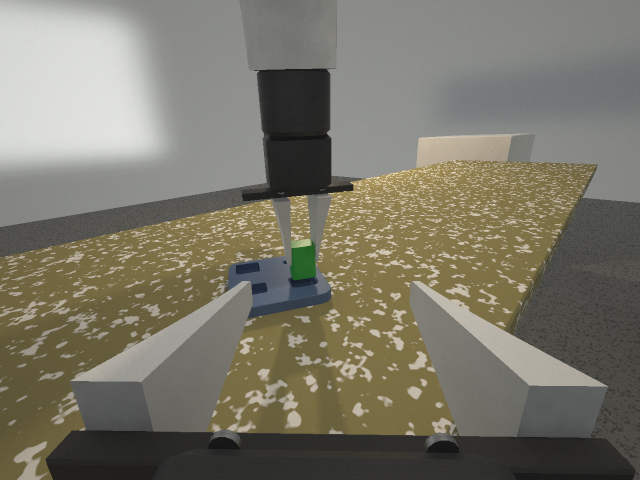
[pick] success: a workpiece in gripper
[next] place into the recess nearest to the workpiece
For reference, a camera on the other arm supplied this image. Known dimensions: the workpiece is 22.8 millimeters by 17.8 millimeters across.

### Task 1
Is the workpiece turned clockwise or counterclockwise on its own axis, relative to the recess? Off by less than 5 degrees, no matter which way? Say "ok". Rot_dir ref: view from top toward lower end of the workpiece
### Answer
ok
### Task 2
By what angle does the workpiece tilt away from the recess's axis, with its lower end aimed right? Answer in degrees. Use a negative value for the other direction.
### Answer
0
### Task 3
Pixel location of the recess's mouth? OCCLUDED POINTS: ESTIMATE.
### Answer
[303, 280]
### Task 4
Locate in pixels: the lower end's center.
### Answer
[303, 274]
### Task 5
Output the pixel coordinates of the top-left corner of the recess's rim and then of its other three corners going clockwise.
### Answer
[288, 278], [312, 274], [317, 282], [292, 287]
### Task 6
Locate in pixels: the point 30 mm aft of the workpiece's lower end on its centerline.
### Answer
[301, 245]
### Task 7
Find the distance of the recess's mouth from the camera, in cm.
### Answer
28.4 cm
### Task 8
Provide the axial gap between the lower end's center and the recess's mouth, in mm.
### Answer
7.1 mm
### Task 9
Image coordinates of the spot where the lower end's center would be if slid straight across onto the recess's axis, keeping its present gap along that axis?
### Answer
[302, 274]
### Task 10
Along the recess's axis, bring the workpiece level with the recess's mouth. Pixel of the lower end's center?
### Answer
[303, 281]
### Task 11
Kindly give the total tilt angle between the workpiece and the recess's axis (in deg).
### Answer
0 degrees
